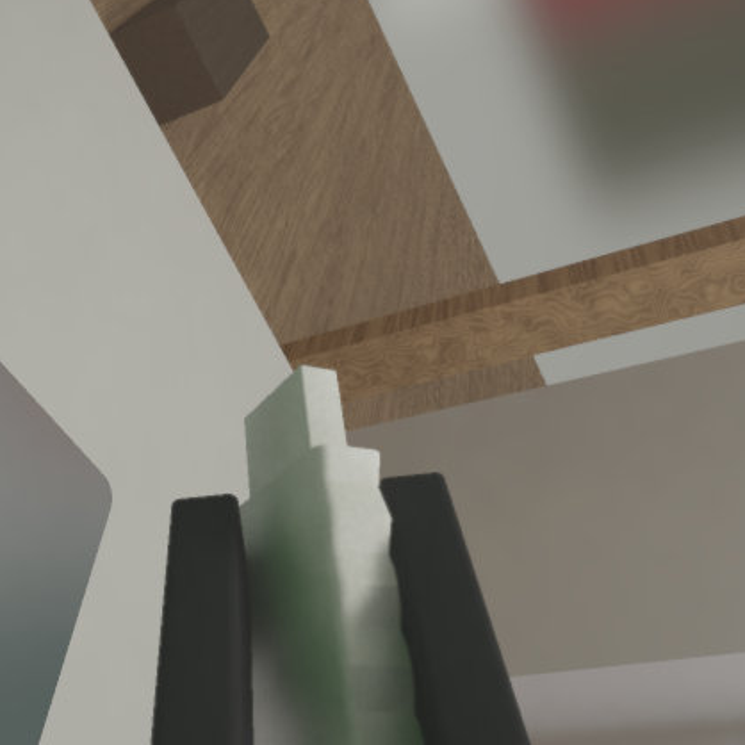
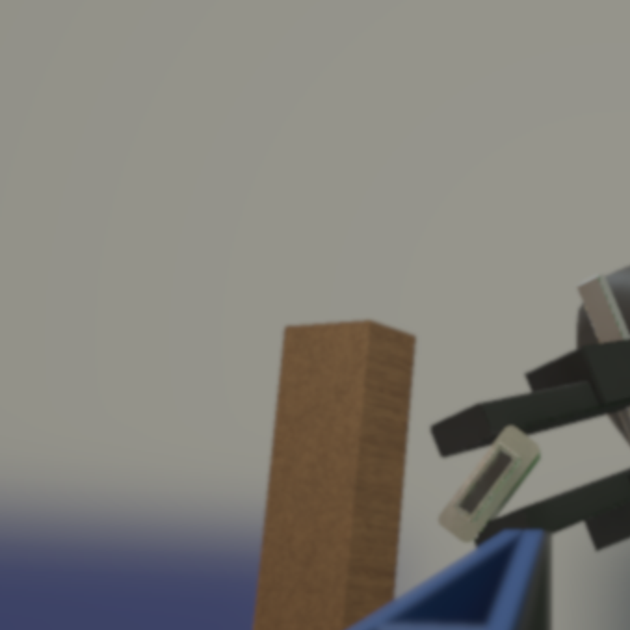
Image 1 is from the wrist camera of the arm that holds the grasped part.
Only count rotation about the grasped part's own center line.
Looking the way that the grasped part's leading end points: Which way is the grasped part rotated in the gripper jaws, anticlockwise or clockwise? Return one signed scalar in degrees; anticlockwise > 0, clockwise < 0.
-31.0

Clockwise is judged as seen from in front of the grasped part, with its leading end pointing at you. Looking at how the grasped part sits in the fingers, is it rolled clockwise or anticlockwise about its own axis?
anticlockwise

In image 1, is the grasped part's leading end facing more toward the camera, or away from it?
away
